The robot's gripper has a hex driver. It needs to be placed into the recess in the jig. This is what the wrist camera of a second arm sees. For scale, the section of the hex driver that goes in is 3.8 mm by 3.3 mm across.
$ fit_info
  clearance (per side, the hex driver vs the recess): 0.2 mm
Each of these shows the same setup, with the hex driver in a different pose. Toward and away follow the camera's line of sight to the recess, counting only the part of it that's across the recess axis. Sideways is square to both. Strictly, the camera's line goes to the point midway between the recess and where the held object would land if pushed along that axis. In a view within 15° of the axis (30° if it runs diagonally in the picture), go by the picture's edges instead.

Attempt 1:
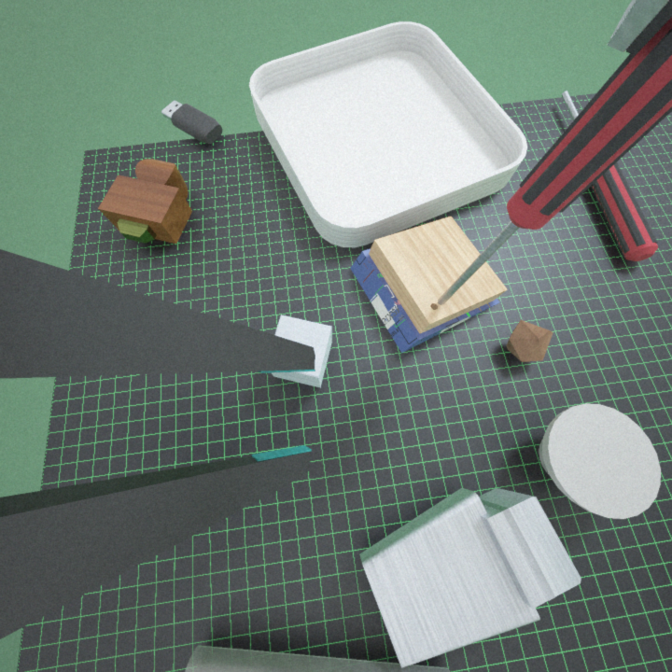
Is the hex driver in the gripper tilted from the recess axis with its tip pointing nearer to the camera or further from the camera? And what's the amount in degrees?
0°

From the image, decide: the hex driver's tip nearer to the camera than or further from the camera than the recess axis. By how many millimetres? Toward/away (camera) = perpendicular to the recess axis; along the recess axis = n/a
Further, 3.1 mm

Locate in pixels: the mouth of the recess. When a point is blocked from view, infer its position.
(434, 306)

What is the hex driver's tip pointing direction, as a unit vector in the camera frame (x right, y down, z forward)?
[-0.18, 0.41, 0.89]

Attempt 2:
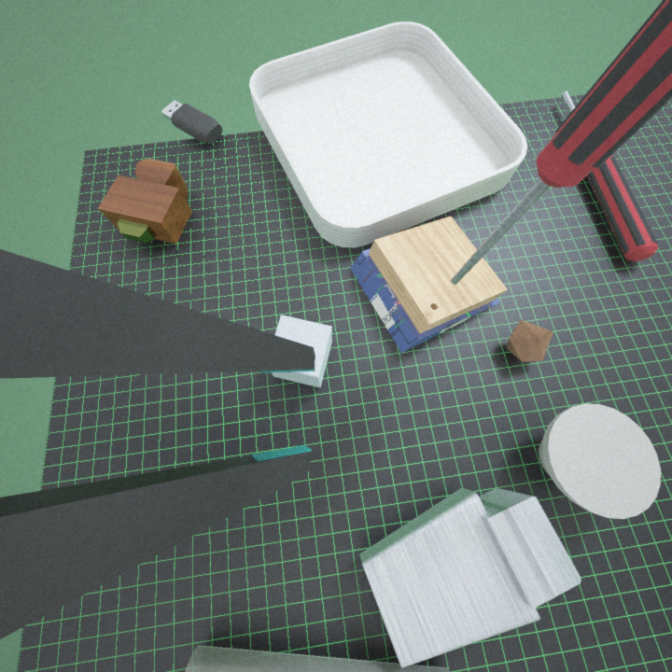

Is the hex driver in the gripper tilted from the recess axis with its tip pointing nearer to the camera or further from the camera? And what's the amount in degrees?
0°

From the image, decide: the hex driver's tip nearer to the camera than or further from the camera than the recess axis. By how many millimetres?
Further, 4.0 mm

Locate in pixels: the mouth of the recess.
(434, 306)

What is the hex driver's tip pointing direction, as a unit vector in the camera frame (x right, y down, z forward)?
[-0.18, 0.41, 0.89]

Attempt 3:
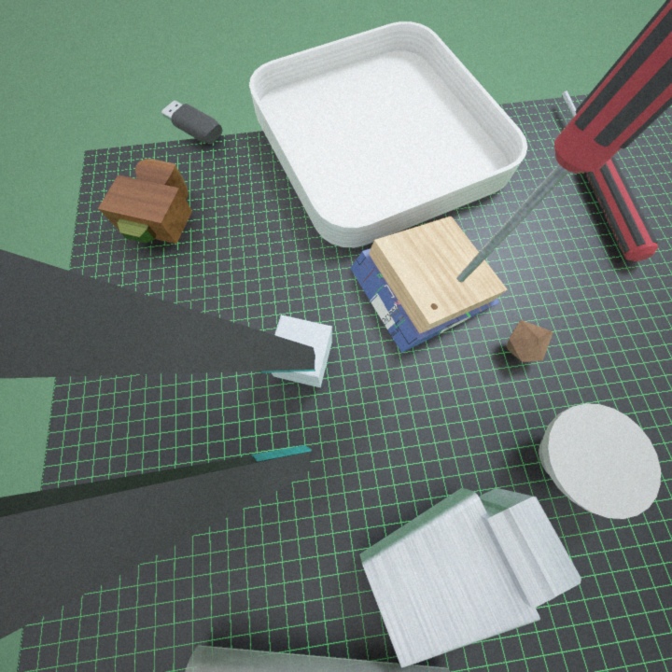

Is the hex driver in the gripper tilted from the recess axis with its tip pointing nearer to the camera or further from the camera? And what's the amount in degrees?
Nearer, 1°

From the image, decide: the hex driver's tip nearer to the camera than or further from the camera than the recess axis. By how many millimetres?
0.0 mm

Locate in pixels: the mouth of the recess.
(434, 306)

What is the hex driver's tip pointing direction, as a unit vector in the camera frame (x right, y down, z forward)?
[-0.19, 0.42, 0.89]

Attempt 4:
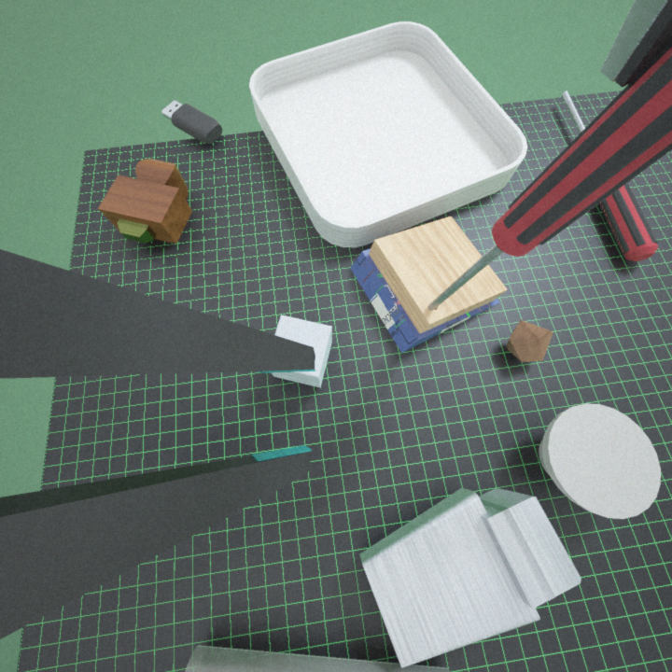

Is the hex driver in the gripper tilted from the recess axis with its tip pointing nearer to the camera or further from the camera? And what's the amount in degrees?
Further, 6°

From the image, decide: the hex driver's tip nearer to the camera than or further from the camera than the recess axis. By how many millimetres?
Nearer, 2.7 mm

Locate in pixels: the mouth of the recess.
(434, 306)

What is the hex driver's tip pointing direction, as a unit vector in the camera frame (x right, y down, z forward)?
[-0.15, 0.30, 0.94]

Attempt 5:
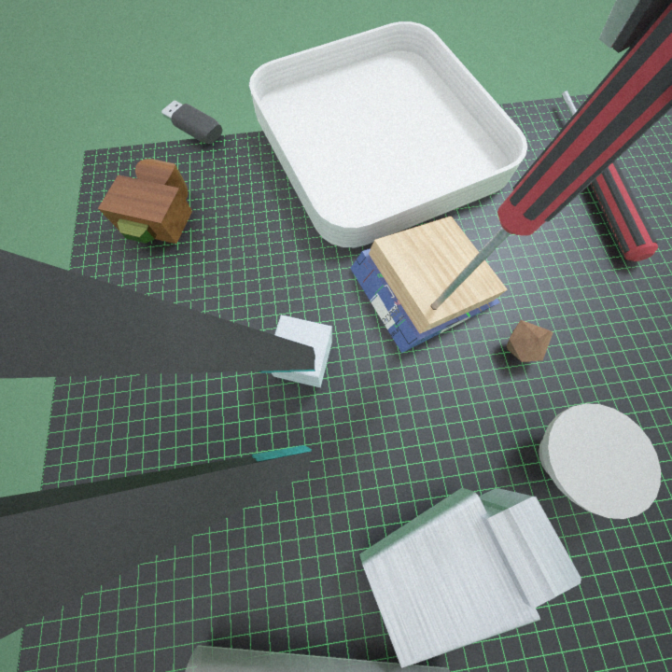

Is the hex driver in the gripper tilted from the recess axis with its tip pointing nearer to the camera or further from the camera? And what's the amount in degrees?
0°

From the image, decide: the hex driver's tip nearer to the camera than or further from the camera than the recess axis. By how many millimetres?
0.0 mm

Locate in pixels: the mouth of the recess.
(434, 306)

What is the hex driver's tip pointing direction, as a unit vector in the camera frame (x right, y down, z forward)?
[-0.18, 0.41, 0.89]

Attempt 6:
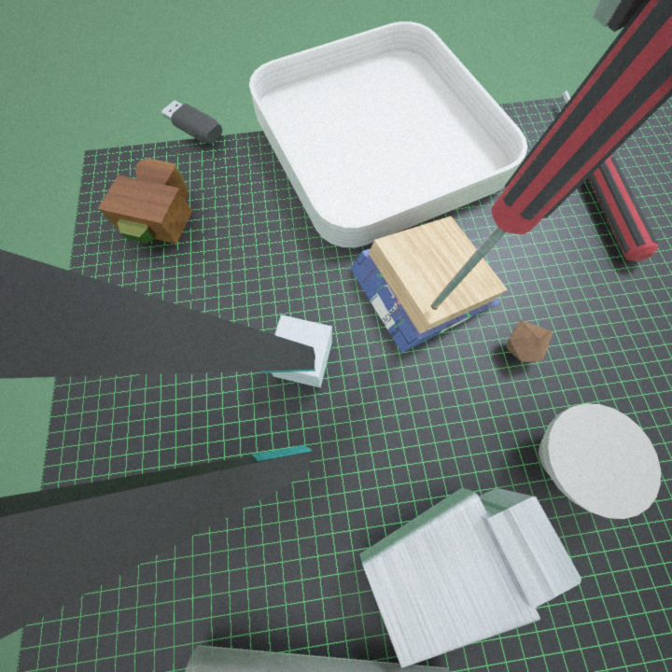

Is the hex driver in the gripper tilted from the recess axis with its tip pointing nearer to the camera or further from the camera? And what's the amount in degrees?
Further, 4°

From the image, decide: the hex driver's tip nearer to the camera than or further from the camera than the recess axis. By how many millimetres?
Nearer, 3.6 mm

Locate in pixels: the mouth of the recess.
(434, 306)

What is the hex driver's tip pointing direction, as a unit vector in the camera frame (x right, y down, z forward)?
[-0.12, 0.38, 0.92]

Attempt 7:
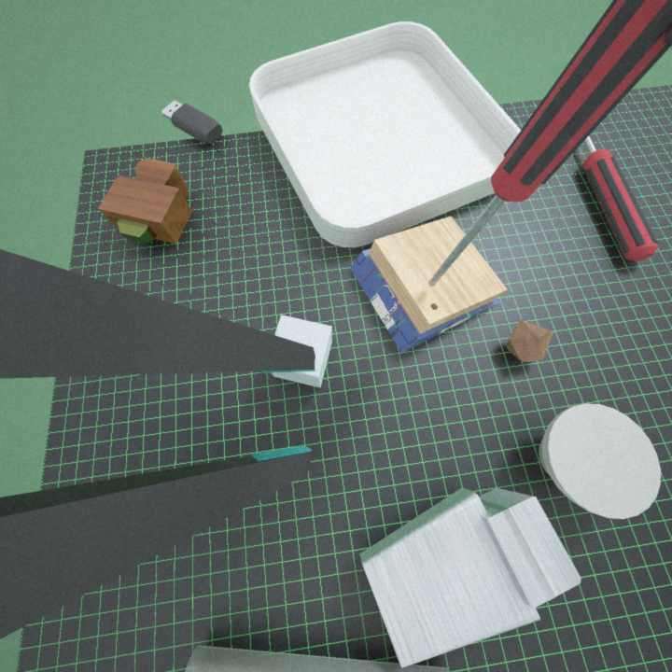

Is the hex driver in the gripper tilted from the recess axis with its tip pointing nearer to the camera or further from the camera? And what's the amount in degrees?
Further, 1°

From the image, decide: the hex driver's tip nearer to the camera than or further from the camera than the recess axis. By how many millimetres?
Further, 5.6 mm

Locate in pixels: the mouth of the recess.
(434, 306)

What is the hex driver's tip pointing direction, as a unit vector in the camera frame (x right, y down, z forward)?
[-0.16, 0.40, 0.90]

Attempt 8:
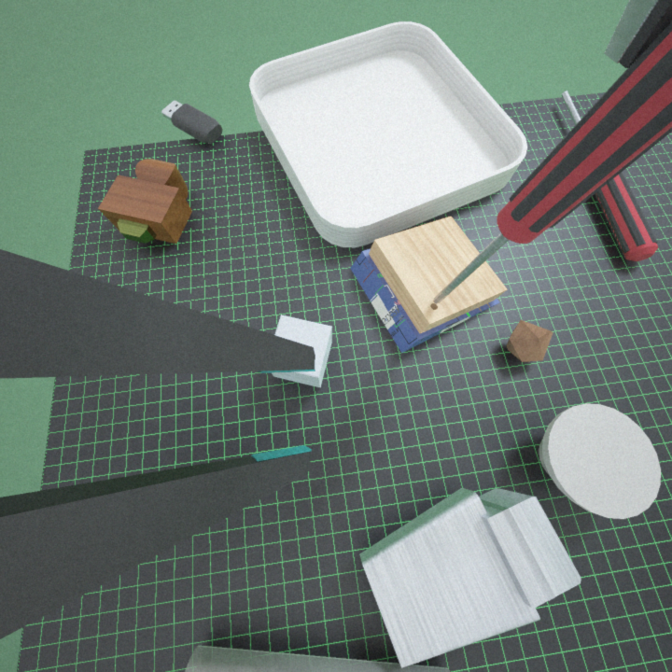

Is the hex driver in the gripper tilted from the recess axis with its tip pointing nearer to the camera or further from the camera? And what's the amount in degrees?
Further, 6°

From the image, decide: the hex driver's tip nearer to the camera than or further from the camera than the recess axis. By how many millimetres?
Further, 1.8 mm

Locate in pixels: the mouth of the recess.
(434, 306)

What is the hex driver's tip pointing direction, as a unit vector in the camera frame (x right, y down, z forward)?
[-0.14, 0.31, 0.94]
